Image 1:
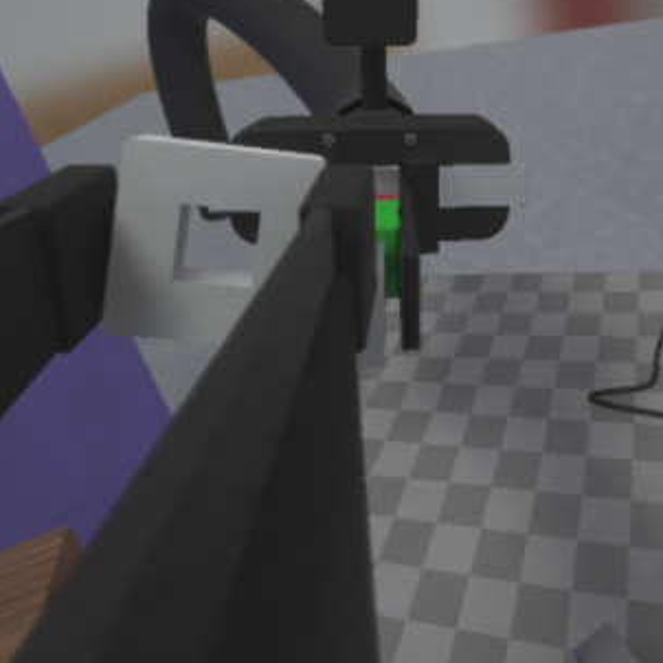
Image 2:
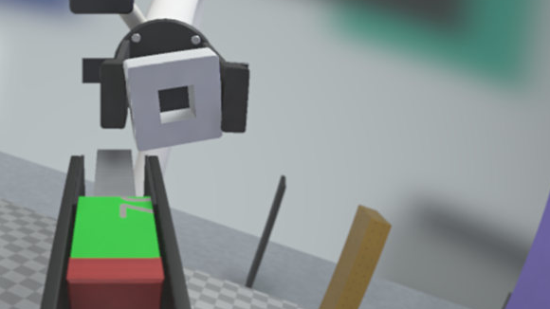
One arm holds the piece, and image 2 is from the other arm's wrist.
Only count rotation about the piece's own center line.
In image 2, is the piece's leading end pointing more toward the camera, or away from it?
toward
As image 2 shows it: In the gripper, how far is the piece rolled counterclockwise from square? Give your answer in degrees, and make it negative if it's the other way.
+8
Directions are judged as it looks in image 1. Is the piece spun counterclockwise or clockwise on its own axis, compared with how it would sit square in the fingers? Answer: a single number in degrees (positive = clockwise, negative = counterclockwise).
+8
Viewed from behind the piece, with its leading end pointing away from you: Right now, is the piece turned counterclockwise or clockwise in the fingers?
clockwise
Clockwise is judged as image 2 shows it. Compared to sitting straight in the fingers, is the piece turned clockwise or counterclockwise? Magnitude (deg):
counterclockwise, 8°
